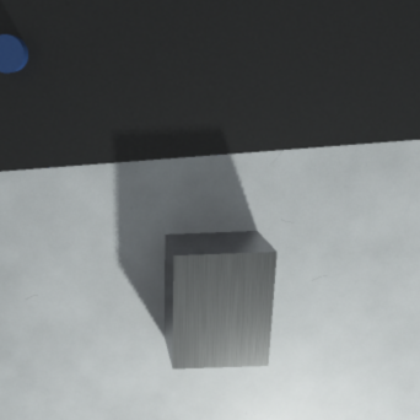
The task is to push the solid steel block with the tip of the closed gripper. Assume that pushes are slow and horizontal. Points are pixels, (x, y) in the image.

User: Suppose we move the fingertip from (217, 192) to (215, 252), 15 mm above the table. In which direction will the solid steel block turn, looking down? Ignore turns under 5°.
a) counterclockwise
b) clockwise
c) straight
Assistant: c
